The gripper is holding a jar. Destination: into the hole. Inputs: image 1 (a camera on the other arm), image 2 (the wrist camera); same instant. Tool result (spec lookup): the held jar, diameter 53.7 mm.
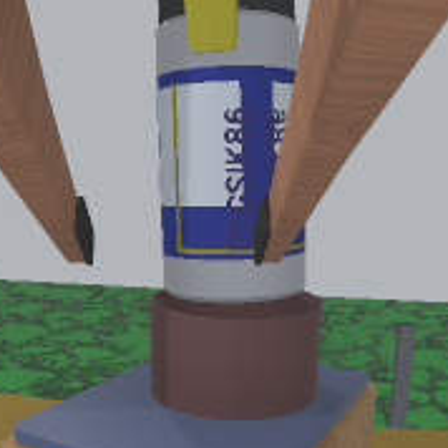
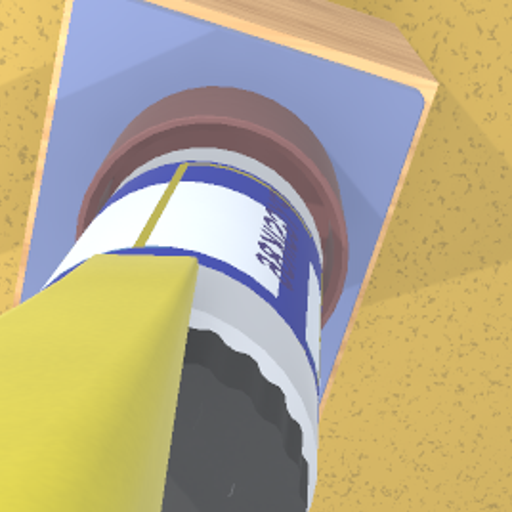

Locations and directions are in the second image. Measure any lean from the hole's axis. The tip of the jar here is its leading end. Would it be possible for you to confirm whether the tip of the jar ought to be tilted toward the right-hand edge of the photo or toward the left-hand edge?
It ought to be tilted toward the left-hand edge.
